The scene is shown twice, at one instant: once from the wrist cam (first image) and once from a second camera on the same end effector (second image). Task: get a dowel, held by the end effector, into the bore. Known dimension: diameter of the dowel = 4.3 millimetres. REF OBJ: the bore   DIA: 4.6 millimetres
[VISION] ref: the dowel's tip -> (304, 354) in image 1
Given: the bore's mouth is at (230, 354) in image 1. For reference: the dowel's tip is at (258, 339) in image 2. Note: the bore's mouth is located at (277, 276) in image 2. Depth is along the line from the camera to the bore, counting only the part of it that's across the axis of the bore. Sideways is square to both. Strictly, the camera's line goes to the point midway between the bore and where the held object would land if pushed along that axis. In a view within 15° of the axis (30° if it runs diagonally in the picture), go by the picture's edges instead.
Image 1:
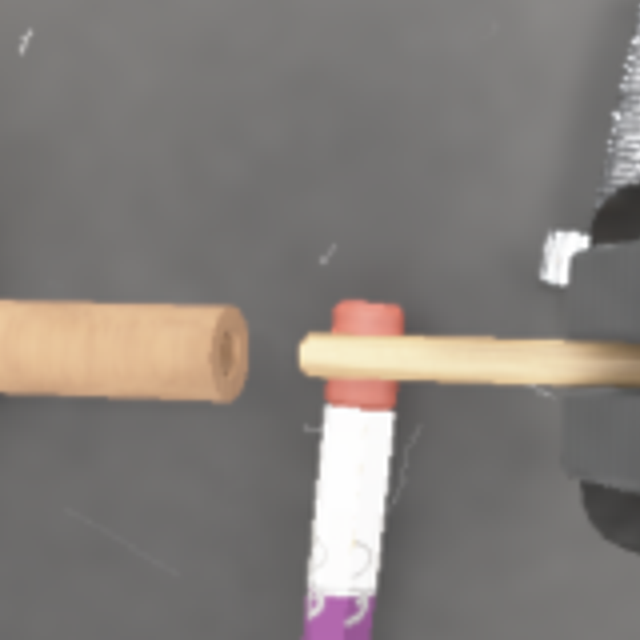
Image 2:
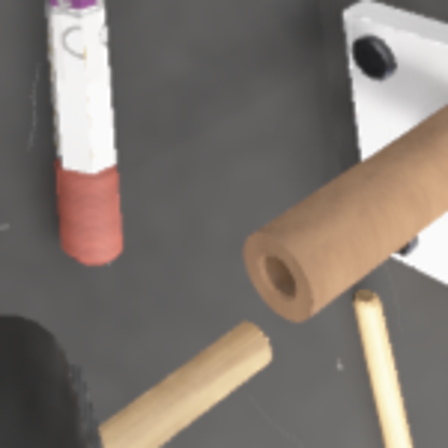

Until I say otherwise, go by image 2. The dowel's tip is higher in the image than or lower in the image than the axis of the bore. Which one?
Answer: lower

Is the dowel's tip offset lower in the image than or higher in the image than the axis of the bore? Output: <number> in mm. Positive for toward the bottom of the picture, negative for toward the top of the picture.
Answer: 3.8
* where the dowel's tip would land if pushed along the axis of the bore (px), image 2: (313, 298)
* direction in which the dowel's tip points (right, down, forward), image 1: [-0.98, -0.03, 0.20]

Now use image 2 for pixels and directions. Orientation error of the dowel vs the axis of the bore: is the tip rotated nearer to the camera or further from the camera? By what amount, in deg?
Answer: 0°

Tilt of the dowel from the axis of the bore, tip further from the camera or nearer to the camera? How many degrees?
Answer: 0°
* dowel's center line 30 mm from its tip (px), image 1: (597, 364)

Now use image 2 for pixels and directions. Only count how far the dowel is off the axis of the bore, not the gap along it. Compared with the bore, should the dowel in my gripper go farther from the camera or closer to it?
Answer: It should go farther from the camera.

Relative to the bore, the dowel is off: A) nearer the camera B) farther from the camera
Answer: A
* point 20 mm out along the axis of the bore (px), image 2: (167, 355)
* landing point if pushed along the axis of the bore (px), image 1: (210, 351)
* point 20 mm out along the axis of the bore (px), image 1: (411, 359)

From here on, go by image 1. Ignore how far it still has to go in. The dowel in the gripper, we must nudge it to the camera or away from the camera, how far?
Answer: Away from the camera, 5.1 mm.
